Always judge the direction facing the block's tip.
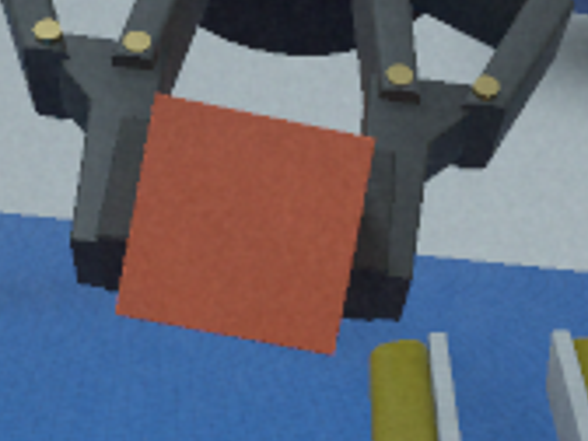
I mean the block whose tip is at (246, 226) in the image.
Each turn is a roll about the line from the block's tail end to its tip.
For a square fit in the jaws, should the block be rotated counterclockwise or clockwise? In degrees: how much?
4° counterclockwise

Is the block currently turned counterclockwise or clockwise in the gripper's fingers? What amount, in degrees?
4° clockwise
